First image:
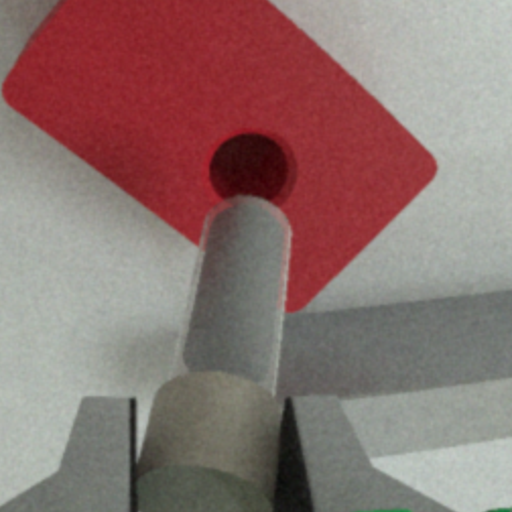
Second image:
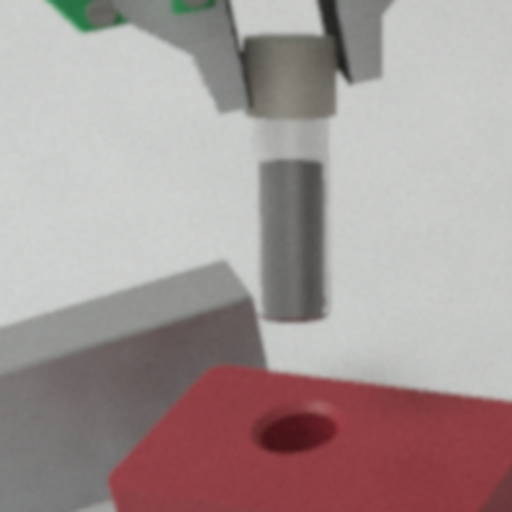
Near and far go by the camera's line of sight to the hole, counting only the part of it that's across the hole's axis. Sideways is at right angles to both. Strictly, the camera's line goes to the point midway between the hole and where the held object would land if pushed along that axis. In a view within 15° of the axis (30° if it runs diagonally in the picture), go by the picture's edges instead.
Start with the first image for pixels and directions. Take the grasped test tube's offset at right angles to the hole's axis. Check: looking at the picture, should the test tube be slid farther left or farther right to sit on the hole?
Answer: Farther right

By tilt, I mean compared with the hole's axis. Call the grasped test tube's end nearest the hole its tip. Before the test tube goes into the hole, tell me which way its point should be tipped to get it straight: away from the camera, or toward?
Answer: Away

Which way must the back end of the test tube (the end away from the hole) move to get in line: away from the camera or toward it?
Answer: Toward it

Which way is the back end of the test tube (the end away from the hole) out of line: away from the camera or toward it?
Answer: Away from the camera

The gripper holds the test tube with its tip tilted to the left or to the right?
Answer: The tip is tilted to the right.

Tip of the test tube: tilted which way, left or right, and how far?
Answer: 17° to the right

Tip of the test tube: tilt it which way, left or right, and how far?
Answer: 17° to the left
